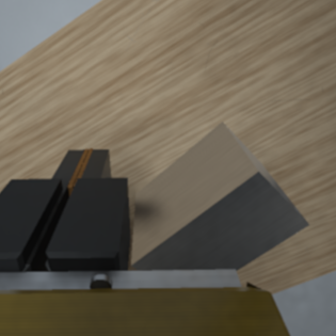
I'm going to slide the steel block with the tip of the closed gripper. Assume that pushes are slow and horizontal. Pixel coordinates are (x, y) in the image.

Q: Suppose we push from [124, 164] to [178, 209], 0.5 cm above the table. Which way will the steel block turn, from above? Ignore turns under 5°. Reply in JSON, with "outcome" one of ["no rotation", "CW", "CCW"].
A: {"outcome": "CCW"}
